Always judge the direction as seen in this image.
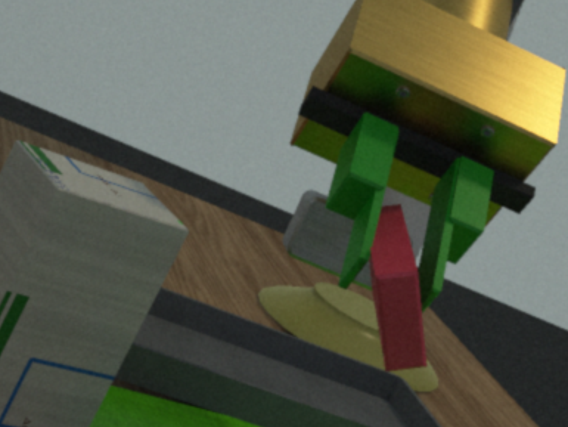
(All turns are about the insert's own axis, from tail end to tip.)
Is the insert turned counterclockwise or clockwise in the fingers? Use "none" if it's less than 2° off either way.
counterclockwise
